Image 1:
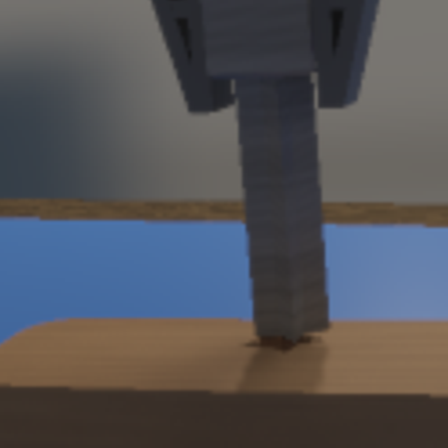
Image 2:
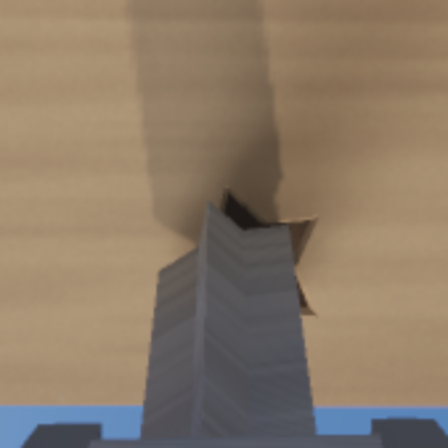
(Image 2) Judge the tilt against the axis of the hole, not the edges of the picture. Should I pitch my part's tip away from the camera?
No.

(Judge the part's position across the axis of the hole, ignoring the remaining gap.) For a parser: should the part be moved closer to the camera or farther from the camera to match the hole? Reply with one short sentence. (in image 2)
It should be moved farther from the camera.

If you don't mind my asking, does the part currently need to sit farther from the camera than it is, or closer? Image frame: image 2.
farther

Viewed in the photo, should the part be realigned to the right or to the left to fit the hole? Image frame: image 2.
Right

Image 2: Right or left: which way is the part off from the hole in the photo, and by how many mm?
Left, 2 mm

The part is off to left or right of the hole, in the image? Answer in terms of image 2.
Left
